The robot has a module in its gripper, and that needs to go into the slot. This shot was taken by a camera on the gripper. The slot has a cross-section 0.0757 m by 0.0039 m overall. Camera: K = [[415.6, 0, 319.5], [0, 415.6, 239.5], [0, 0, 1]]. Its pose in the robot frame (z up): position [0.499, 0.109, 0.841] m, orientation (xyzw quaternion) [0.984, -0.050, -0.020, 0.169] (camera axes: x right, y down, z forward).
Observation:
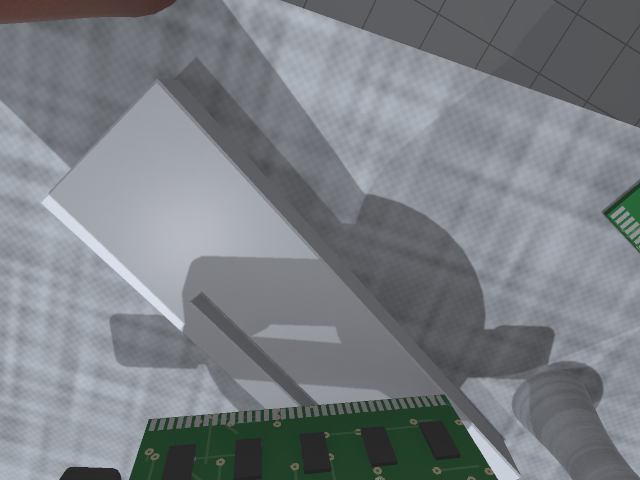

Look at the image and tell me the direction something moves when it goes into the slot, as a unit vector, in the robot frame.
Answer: [0.00, 0.00, -1.00]

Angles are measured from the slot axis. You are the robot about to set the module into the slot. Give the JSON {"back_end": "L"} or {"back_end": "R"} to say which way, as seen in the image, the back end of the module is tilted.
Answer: {"back_end": "R"}

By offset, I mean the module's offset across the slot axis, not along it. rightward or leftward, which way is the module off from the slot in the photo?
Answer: rightward

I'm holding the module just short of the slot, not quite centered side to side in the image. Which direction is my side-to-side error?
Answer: Rightward.

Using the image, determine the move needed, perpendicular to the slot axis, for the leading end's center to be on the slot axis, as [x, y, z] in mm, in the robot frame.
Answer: [-2.1, -2.0, 0.0]

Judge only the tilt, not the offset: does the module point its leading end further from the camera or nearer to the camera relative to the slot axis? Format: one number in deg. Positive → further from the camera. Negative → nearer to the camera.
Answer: 1

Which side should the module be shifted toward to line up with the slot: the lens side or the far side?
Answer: the far side

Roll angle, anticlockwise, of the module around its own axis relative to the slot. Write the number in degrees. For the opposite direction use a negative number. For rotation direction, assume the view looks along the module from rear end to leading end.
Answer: 48

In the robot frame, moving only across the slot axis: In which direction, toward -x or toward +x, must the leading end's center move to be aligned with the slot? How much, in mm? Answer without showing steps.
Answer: -x, 2.1 mm
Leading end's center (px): (304, 408)
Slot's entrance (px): (298, 395)
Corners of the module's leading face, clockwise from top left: (155, 418), (438, 394), (438, 399), (156, 423)
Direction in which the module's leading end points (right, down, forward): [-0.14, -0.33, 0.93]
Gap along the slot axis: 7.0 mm
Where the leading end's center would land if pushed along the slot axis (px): (305, 389)
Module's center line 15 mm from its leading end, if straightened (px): (300, 458)
